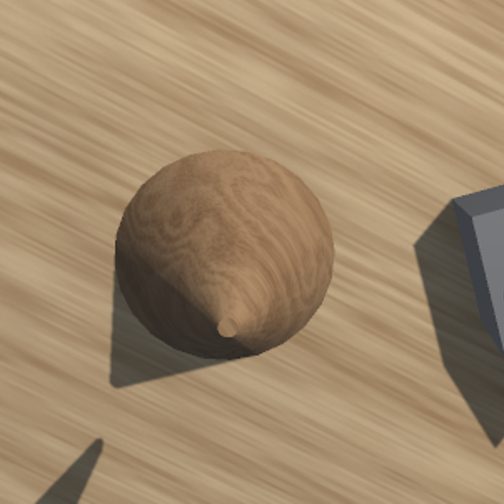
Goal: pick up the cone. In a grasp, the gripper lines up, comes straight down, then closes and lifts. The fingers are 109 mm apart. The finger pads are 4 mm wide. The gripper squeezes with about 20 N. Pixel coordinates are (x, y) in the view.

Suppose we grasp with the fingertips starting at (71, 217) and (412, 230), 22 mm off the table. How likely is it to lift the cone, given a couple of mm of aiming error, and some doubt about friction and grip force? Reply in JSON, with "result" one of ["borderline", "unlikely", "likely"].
{"result": "unlikely"}
